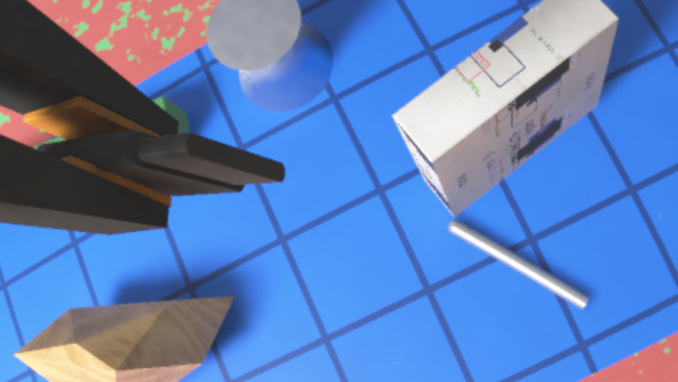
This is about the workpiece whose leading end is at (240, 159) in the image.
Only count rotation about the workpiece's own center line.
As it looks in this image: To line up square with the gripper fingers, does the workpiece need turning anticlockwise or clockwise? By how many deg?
8.6° clockwise
